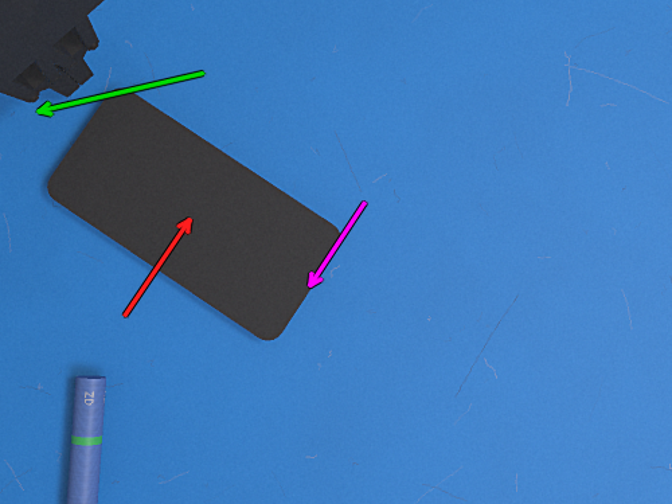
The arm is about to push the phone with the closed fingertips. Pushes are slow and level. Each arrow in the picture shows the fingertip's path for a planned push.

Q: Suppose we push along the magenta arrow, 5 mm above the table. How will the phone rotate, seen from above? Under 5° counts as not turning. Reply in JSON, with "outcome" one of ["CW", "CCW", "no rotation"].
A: {"outcome": "CW"}
